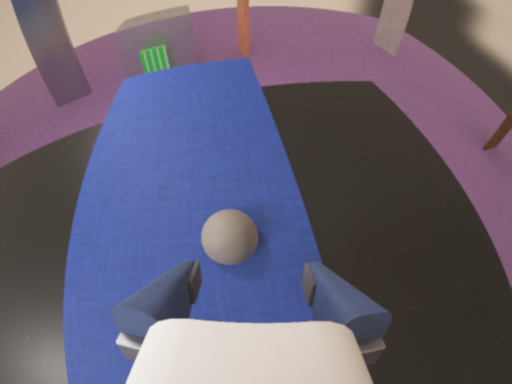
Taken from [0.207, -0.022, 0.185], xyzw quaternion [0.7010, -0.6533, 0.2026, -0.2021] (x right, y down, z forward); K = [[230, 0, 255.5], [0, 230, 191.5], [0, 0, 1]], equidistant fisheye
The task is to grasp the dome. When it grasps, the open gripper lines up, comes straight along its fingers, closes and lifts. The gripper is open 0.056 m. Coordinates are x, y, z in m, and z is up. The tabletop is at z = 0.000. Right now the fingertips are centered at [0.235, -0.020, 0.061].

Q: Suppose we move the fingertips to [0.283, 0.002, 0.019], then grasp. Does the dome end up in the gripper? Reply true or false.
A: false
